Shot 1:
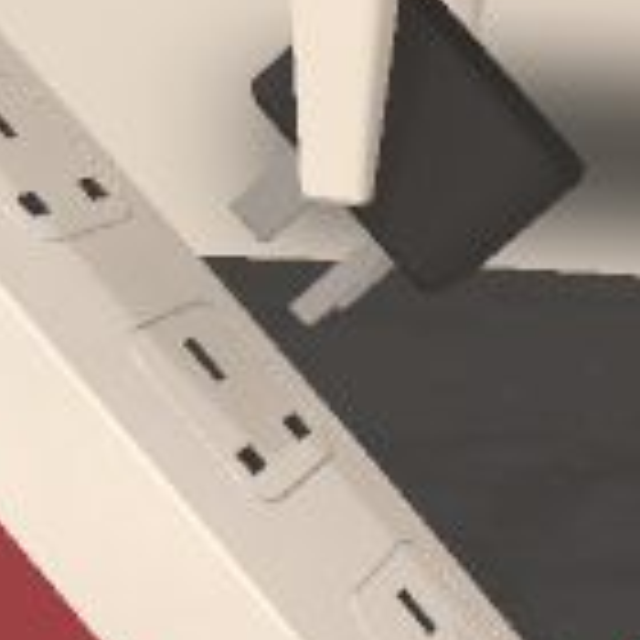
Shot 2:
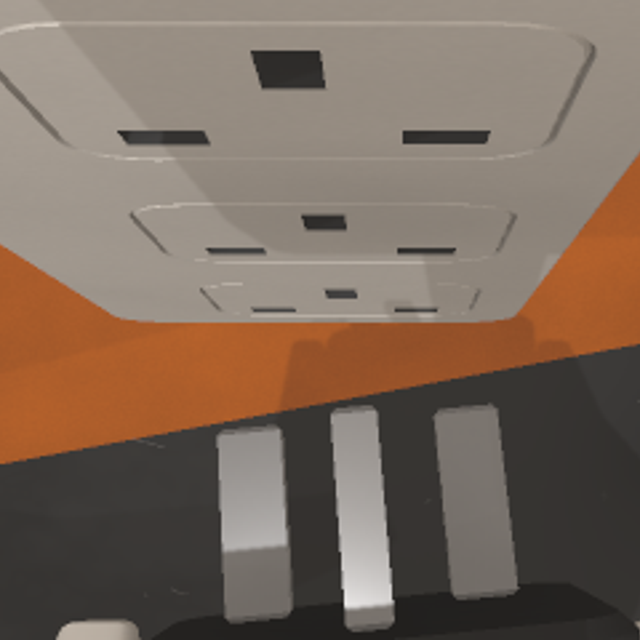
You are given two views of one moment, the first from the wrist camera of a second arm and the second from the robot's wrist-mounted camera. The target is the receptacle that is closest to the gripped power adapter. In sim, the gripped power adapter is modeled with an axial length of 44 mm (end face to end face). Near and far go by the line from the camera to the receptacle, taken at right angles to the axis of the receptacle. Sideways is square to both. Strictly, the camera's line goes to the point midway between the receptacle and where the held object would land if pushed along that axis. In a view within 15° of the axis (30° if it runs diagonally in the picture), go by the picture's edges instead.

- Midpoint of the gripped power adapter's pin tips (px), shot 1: (279,260)
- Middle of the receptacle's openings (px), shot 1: (235,396)
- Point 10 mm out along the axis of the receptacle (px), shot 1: (280,356)
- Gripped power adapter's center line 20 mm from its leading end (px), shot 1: (373,176)
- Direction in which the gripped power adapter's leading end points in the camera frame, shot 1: [-0.69, 0.59, 0.42]
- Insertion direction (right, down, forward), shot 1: [-0.66, 0.56, 0.50]
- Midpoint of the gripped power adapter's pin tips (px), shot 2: (355,413)
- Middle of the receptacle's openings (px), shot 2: (327,236)
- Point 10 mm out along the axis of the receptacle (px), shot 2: (326,330)
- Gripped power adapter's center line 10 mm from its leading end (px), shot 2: (364,526)
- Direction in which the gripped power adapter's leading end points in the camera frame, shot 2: [-0.09, -0.93, 0.35]
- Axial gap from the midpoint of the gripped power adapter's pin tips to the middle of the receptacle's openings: 19 mm
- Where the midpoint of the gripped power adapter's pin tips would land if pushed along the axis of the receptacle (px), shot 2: (357,215)
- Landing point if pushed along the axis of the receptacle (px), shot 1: (196,337)
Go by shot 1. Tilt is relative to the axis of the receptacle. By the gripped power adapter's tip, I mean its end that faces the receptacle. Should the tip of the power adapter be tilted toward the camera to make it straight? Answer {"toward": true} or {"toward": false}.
{"toward": false}
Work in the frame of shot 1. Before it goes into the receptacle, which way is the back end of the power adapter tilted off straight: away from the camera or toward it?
The back end is tilted 5° away from the camera.
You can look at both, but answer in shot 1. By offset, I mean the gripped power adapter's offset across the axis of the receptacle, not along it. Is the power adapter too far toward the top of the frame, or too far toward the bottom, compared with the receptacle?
Too far toward the top
